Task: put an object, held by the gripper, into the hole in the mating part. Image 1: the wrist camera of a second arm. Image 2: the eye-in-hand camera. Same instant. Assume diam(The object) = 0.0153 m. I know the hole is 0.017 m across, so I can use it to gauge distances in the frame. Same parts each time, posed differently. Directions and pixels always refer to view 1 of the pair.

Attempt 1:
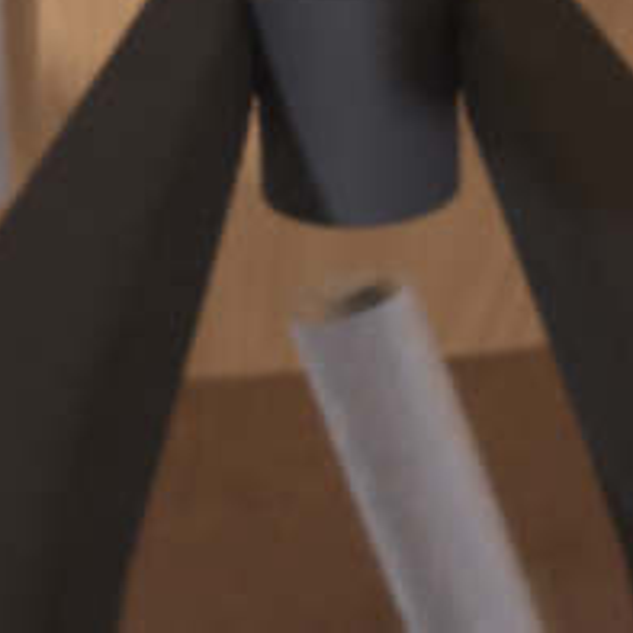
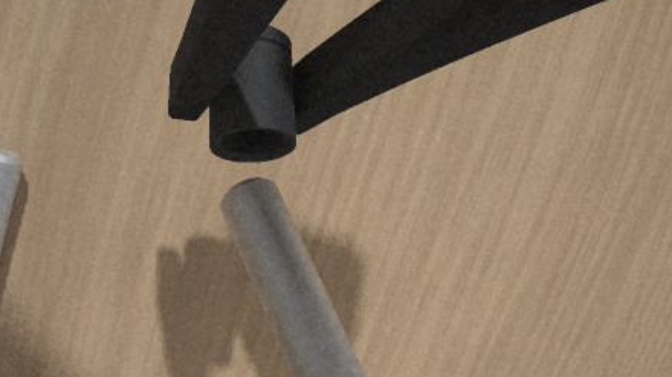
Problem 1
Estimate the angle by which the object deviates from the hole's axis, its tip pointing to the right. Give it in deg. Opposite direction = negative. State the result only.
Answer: -17
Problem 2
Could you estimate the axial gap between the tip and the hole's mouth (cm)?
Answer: 1.24 cm

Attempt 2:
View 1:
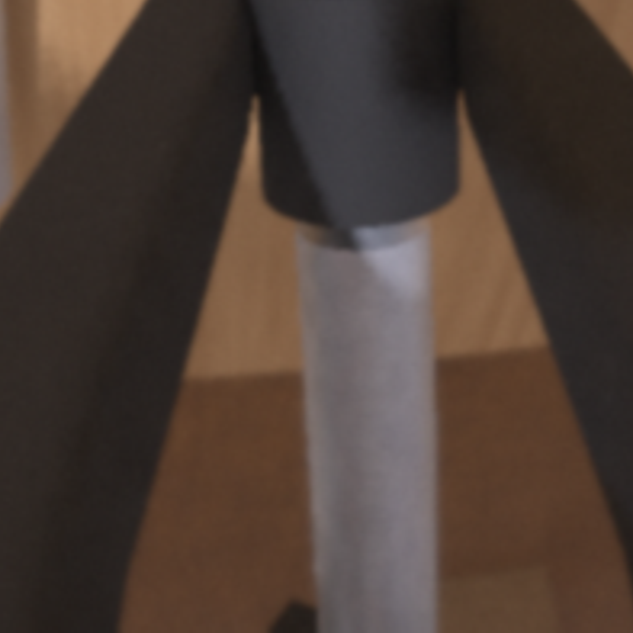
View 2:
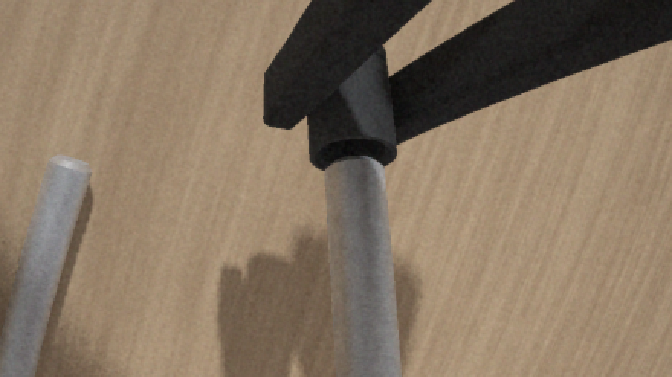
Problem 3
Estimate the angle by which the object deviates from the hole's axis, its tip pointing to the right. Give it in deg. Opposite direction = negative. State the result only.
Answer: 0
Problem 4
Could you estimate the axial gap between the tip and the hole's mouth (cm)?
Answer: 0.25 cm

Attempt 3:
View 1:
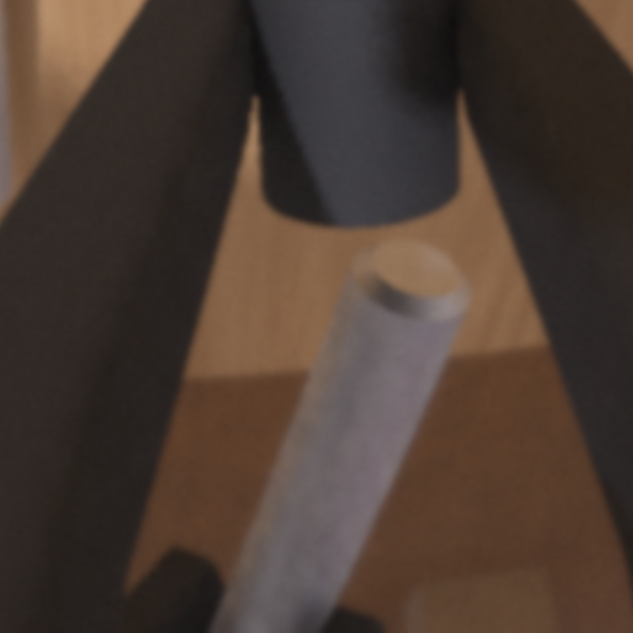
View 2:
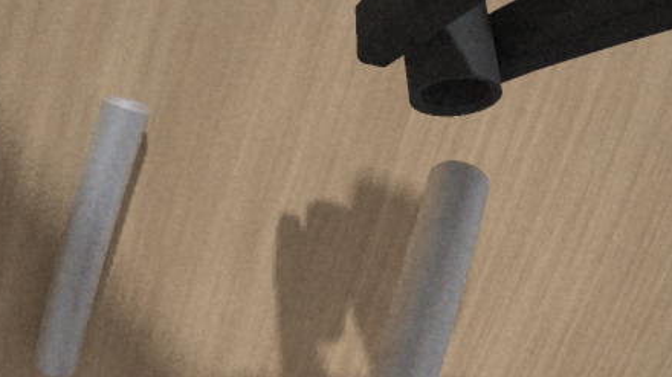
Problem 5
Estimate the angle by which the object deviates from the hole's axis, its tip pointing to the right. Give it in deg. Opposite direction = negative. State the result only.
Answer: +18
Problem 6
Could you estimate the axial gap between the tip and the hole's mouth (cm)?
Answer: 1.52 cm

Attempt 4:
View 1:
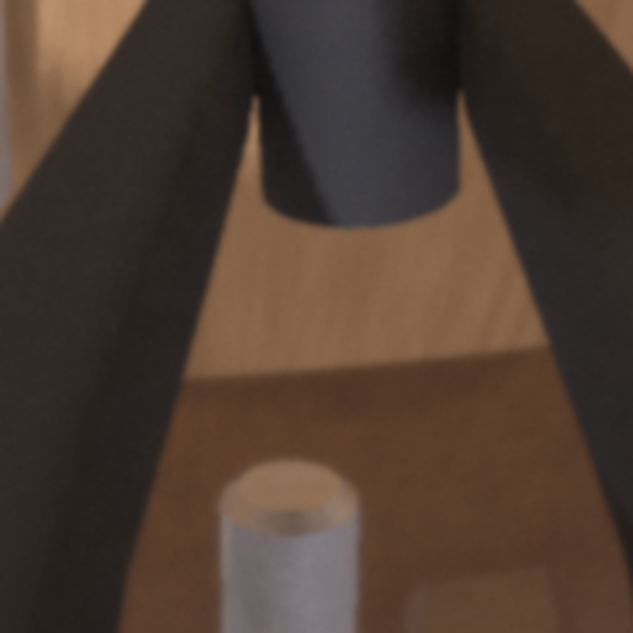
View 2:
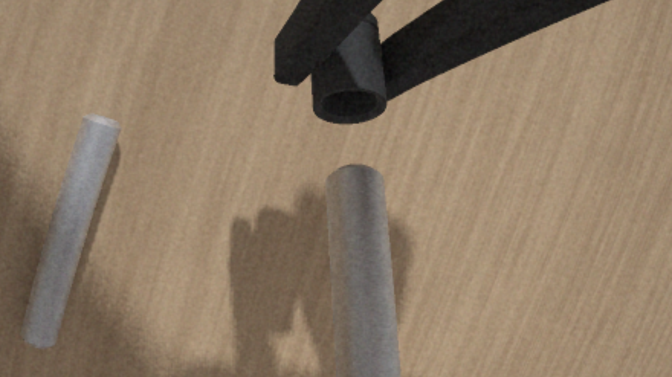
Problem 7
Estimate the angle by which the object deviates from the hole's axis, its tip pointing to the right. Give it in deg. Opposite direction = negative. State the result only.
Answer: +3
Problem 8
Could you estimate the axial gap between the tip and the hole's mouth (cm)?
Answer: 3.05 cm

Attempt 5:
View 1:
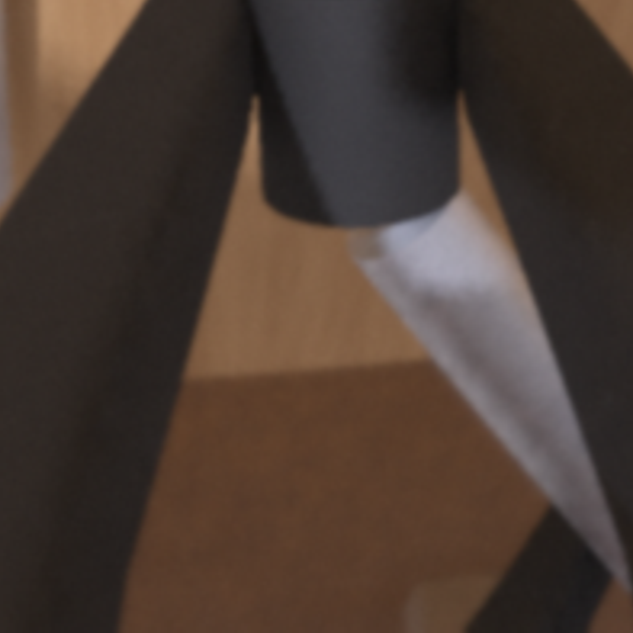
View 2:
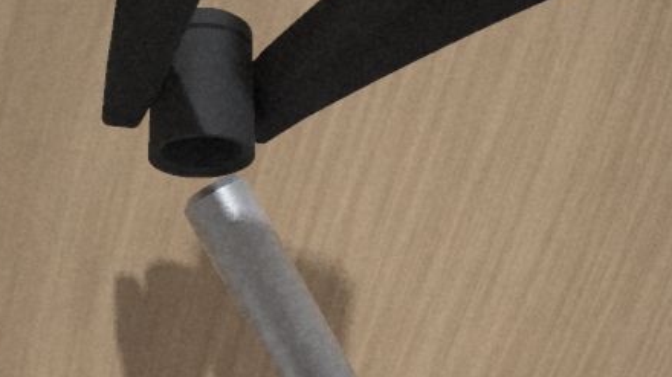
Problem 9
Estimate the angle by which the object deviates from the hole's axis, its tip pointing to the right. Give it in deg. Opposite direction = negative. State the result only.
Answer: -31
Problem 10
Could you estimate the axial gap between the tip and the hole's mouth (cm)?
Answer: 0.45 cm
